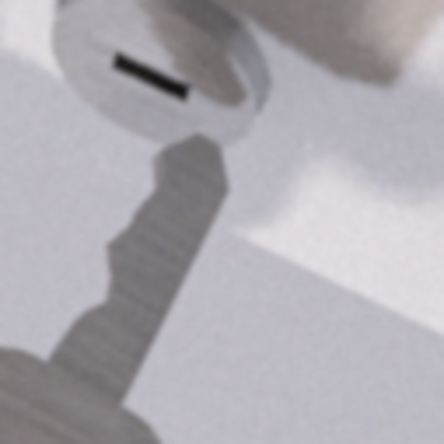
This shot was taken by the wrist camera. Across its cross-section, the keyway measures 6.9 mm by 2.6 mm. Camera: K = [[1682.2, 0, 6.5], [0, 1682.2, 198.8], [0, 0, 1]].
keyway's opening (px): [151, 76]
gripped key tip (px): [204, 143]
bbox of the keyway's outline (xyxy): [111, 49, 192, 102]
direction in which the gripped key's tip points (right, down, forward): [0.45, -0.81, 0.38]
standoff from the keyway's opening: 4 mm
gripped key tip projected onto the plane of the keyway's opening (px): [222, 109]

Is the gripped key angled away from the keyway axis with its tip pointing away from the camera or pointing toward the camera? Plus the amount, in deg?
toward, 5°

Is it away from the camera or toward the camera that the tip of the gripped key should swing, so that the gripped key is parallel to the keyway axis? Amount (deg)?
away, 5°
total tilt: 5°
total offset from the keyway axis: 6 mm
